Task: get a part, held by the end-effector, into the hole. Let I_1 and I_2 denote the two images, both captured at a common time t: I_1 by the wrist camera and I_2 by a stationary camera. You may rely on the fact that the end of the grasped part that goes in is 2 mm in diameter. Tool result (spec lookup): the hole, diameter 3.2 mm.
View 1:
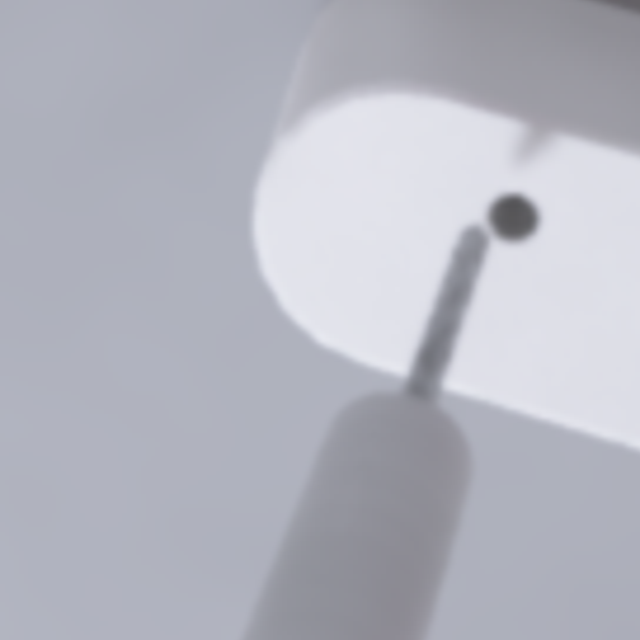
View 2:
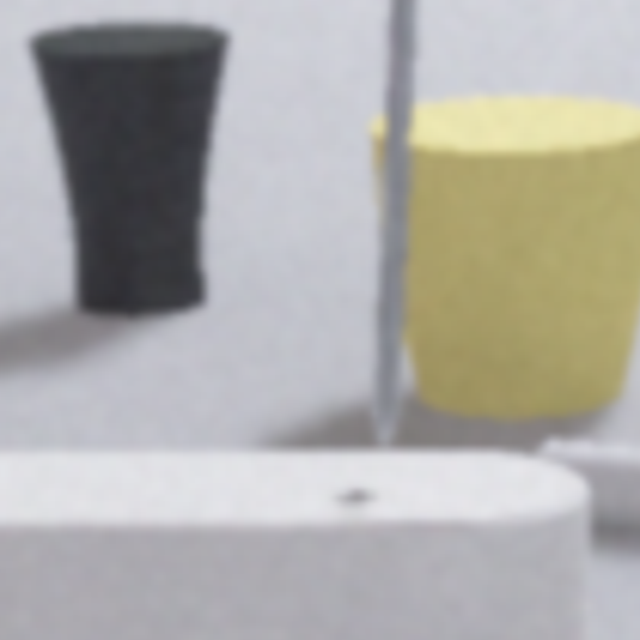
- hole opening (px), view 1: (514, 217)
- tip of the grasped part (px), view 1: (479, 225)
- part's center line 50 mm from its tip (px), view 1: (363, 559)
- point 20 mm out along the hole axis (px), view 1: (504, 330)
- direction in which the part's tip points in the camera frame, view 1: [0.31, -0.21, 0.93]
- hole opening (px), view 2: (355, 496)
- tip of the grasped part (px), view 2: (384, 450)
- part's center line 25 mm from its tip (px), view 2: (399, 96)
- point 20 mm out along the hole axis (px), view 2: (346, 216)
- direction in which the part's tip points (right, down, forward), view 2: [-0.06, 0.96, 0.27]
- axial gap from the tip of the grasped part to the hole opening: 3.4 mm
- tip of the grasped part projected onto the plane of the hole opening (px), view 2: (385, 496)
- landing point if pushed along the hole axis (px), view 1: (481, 207)

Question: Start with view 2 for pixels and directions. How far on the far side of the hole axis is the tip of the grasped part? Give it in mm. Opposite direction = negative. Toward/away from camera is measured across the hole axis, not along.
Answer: -0.2

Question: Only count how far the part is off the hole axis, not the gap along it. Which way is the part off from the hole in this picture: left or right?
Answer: right

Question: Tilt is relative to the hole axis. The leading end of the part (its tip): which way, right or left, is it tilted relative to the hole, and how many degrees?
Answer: Left, 4°

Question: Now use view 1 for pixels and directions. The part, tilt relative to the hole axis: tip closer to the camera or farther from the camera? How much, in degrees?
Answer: 0 degrees

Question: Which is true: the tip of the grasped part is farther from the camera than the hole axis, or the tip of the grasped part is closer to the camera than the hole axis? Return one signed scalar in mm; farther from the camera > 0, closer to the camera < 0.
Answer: -0.4
